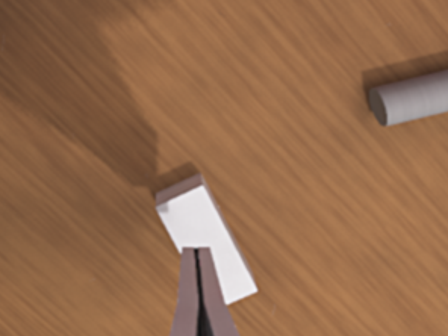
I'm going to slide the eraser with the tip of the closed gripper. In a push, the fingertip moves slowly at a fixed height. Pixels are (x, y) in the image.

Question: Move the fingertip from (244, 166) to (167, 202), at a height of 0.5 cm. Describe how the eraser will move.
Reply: It slides, and turns counterclockwise by about 45° (seen from above).
